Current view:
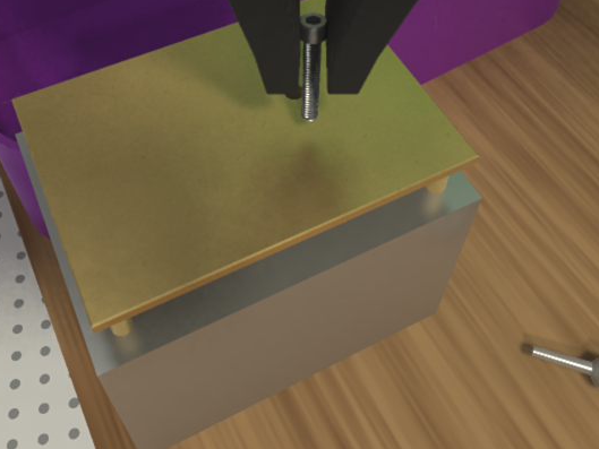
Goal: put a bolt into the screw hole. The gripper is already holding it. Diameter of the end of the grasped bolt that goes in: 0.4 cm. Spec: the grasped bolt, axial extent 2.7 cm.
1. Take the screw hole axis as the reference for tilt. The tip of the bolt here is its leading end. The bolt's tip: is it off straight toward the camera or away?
Toward, by 8°.
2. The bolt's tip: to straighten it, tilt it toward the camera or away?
Away, by 8°.
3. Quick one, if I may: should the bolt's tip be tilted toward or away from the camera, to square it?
Away
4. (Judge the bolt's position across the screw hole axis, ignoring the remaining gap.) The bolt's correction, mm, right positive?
-3.9 mm
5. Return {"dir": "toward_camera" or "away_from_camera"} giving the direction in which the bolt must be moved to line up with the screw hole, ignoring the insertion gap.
{"dir": "away_from_camera"}
